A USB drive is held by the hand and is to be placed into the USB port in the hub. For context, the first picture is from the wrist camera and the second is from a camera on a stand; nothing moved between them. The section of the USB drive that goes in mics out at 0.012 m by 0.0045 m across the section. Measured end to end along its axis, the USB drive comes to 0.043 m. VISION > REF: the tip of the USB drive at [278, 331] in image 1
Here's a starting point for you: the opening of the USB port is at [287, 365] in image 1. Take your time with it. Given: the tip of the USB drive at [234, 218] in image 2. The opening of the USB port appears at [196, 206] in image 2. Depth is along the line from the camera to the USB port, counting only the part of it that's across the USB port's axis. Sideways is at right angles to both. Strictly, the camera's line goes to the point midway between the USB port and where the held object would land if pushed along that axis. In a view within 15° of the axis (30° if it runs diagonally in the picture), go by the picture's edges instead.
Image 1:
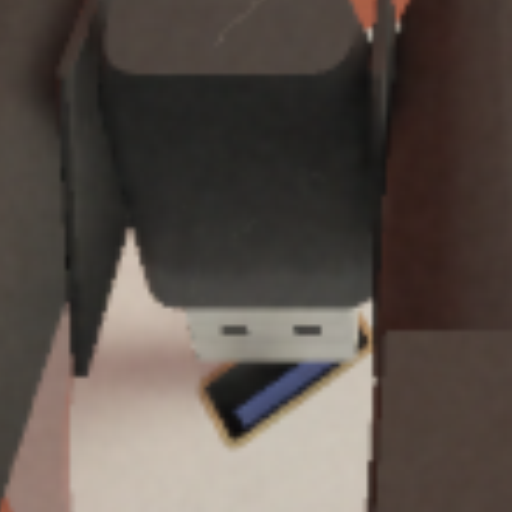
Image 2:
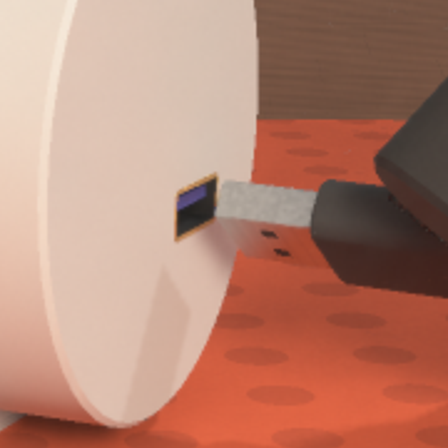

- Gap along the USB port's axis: 0.0047 m

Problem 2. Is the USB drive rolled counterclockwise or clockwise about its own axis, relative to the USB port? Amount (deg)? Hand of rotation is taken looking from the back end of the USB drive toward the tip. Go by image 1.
Clockwise, 34.6°
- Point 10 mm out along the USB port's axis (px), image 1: [273, 314]
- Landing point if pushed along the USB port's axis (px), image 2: [195, 214]
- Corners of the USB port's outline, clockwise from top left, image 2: [177, 195], [216, 176], [214, 217], [175, 238]
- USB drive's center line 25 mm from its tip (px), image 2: [445, 247]
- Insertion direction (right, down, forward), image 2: [-0.93, -0.14, 0.33]
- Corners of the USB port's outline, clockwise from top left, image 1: [202, 387], [338, 291], [371, 343], [233, 444]
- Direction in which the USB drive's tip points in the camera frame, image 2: [-0.91, -0.16, 0.37]
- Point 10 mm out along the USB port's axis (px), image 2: [279, 216]
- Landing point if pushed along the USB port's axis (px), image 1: [285, 354]

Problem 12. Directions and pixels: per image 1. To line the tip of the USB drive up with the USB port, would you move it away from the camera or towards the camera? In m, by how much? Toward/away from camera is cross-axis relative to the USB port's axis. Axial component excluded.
Towards, 0.0009 m

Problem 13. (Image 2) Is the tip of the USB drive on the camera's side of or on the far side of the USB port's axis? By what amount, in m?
Camera's side, 0.0001 m
